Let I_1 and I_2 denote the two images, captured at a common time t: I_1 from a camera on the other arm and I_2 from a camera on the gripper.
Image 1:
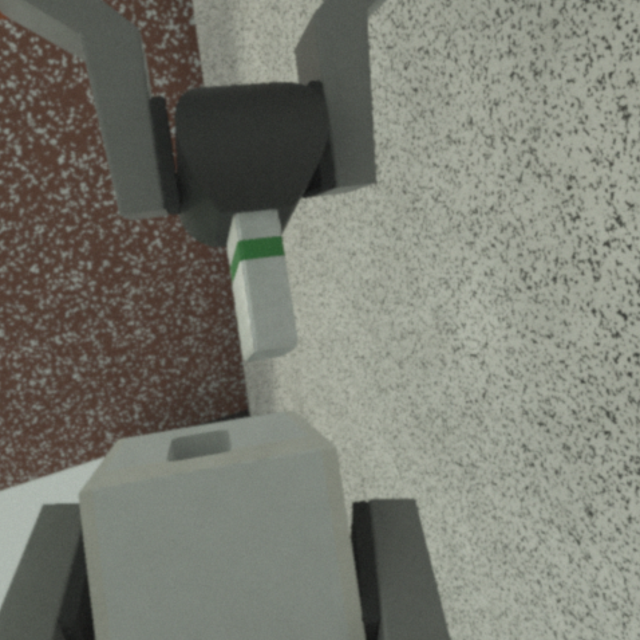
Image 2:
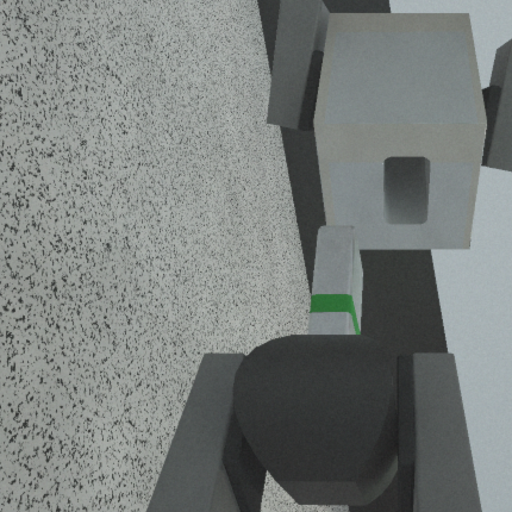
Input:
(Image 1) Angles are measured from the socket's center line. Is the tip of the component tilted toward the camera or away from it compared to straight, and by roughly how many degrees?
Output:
Toward the camera, 7°
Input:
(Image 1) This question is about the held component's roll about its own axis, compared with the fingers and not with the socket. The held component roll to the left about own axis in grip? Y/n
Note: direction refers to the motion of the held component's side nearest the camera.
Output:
No
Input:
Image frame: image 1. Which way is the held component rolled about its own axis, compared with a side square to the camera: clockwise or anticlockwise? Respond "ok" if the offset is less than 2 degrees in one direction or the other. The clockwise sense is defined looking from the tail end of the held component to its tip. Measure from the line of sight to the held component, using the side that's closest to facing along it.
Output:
Anticlockwise
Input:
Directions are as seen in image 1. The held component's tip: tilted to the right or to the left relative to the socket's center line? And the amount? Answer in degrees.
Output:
0 degrees
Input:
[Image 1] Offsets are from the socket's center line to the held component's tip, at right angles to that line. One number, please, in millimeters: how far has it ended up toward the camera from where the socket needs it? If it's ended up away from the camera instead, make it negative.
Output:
-4 mm
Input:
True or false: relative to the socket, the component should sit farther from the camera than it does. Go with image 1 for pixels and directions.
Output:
False
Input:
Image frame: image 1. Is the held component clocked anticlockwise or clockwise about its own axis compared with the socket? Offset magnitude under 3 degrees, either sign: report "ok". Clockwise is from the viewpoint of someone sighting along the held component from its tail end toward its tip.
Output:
ok
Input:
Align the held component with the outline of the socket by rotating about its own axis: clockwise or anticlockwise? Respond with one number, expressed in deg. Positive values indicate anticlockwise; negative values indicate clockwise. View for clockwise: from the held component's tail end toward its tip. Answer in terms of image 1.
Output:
-2
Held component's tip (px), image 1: (269, 354)
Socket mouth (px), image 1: (200, 443)
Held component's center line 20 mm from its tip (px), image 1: (251, 230)
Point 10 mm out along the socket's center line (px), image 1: (190, 375)
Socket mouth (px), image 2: (406, 192)
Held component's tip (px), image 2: (342, 249)
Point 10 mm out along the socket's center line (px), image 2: (407, 232)
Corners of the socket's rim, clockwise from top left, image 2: (382, 156), (431, 156), (427, 224), (384, 224)
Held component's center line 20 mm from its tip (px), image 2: (334, 354)
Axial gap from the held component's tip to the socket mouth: 11 mm
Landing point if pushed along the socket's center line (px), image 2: (345, 204)
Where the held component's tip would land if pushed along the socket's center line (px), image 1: (279, 426)
